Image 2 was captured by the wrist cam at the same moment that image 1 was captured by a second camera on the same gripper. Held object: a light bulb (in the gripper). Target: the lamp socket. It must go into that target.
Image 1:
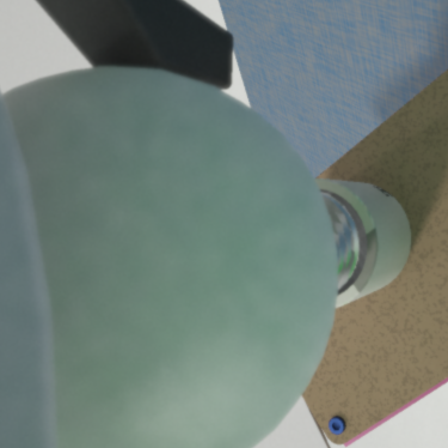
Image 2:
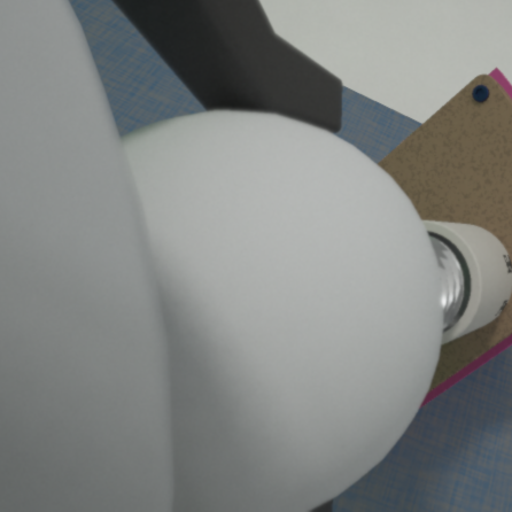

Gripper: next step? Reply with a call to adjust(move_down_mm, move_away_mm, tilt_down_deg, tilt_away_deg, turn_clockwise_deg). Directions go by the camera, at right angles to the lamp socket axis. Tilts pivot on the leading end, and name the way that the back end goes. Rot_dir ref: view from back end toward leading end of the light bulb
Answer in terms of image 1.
adjust(0.1, 0.0, 0, 0, 0)
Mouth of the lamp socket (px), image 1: (314, 244)
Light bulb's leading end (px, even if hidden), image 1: (310, 244)
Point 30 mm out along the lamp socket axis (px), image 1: (250, 254)
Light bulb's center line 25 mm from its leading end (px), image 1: (257, 254)
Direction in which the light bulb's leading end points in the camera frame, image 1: [0.35, 0.00, 0.94]
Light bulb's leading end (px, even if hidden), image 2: (417, 284)
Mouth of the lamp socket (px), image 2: (420, 283)
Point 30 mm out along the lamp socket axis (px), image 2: (359, 294)
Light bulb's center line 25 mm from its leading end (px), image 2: (365, 292)
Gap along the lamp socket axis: 2.3 mm
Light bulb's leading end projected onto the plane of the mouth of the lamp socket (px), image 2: (420, 284)
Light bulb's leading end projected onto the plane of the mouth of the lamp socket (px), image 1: (314, 244)
